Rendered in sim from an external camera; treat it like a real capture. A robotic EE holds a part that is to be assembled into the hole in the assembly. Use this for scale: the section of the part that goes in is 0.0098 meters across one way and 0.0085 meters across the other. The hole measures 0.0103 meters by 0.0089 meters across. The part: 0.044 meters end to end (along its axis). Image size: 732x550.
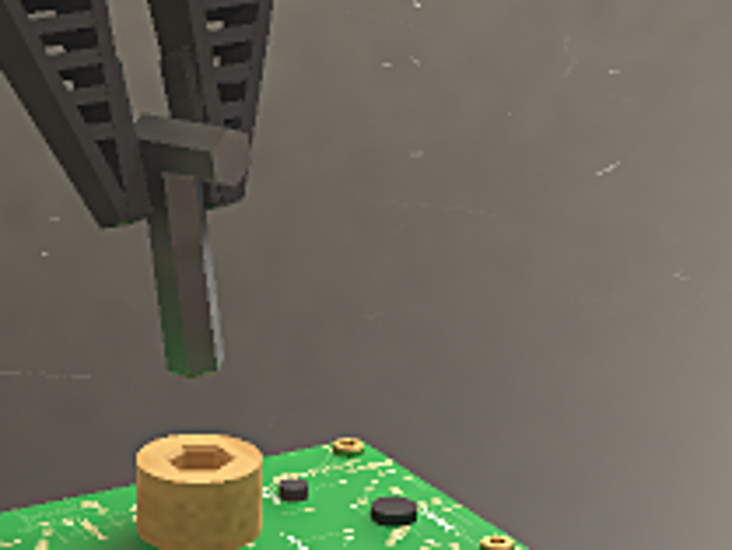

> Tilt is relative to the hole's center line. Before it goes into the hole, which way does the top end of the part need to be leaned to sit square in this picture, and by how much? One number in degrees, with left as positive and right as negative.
-6°
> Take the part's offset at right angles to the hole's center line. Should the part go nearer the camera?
Yes
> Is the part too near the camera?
No
